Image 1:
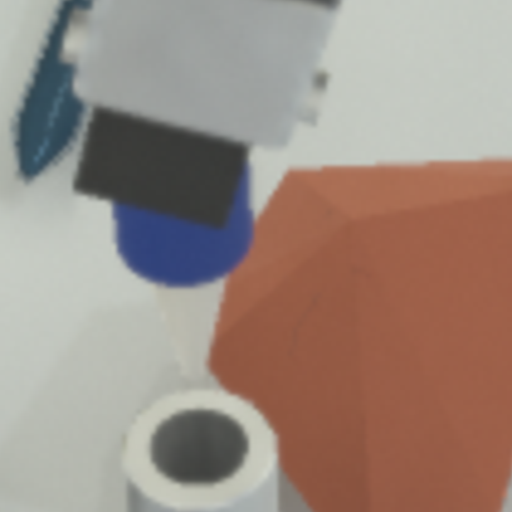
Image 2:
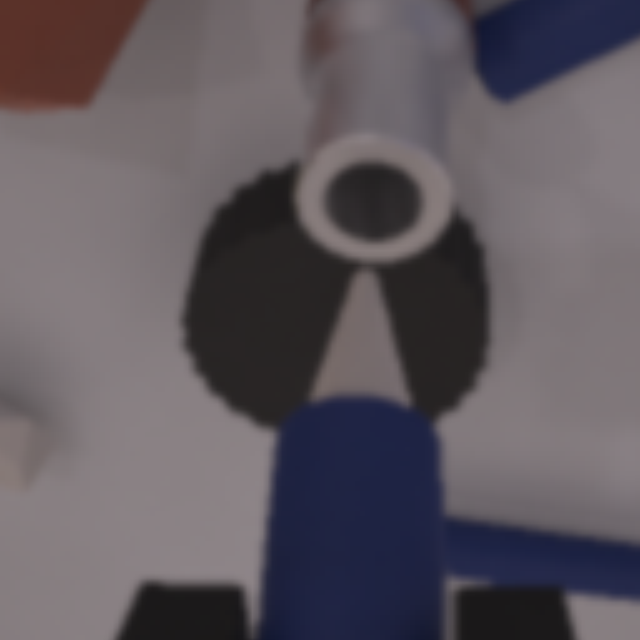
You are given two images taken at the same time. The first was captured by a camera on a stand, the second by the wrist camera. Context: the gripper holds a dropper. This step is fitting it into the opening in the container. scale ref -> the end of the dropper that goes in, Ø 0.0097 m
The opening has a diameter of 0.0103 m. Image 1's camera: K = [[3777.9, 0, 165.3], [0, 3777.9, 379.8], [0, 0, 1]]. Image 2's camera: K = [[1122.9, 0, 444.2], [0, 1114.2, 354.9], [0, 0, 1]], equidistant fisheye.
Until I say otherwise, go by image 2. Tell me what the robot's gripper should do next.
It's lined up and straight, so slide it straight in.
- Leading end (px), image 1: (194, 372)
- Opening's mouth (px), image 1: (198, 446)
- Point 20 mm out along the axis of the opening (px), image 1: (190, 321)
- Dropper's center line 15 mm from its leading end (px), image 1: (187, 277)
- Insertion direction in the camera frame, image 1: [0.05, 0.64, 0.77]
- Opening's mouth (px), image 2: (373, 202)
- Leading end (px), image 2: (365, 277)
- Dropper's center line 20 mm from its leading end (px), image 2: (358, 437)
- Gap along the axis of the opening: 12 mm
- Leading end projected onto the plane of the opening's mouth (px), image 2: (372, 202)
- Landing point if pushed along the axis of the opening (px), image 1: (199, 446)
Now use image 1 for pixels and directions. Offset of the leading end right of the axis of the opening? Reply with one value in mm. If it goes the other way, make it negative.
0
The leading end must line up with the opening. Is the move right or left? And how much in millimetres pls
0 mm
